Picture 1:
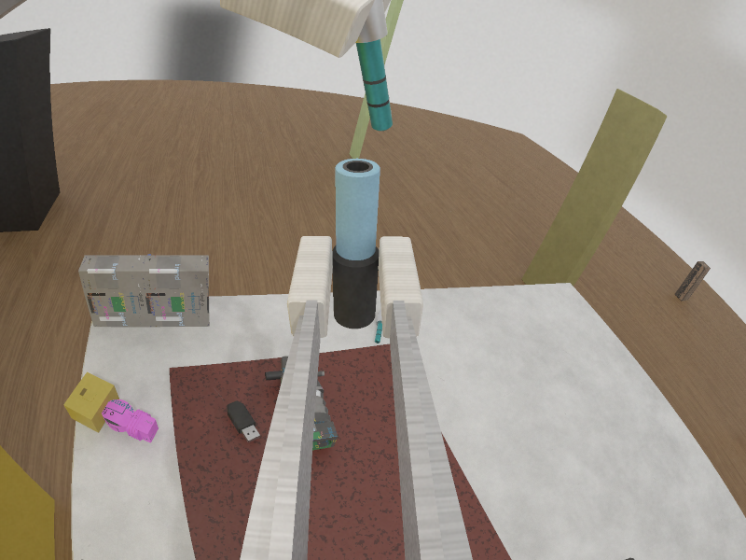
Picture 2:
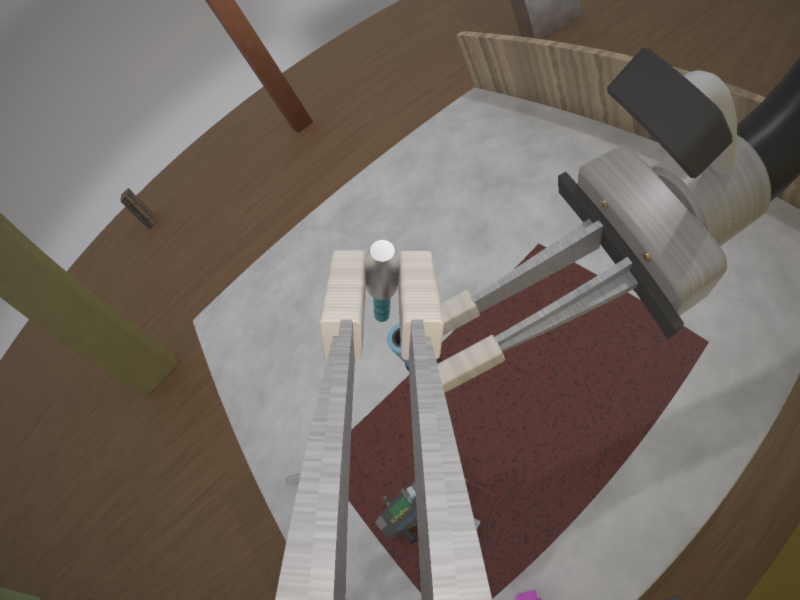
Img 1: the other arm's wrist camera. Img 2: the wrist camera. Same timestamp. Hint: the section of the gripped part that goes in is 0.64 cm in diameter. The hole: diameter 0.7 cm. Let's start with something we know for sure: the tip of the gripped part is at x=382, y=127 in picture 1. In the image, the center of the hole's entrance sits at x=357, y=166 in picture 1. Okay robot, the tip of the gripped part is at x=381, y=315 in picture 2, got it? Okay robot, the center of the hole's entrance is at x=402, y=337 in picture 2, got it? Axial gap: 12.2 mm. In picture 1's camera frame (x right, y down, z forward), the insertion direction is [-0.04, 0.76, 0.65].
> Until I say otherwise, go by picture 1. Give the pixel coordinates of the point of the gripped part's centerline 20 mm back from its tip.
x=372, y=68
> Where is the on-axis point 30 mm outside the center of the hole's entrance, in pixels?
x=360, y=69
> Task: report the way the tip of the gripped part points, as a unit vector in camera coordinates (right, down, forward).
[0.14, 0.55, 0.82]
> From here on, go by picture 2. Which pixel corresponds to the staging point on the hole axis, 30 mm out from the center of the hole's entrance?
x=378, y=308
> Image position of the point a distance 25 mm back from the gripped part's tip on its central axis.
x=381, y=291
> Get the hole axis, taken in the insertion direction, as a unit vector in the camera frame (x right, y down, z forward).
[0.28, 0.42, 0.86]
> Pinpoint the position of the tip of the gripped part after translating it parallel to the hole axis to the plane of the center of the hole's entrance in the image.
x=391, y=326
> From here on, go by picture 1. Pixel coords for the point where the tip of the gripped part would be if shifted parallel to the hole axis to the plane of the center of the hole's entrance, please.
x=380, y=163
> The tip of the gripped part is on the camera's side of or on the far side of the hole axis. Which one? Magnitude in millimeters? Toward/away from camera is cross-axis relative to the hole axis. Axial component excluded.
3 mm to the far side
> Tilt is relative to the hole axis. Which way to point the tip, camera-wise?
Toward the camera.
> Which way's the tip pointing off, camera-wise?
Away from the camera.
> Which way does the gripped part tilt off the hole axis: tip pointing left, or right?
right
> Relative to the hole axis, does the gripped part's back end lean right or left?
left
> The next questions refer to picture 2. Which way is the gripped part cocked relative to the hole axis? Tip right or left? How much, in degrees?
19 degrees left
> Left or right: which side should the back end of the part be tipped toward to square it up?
Left
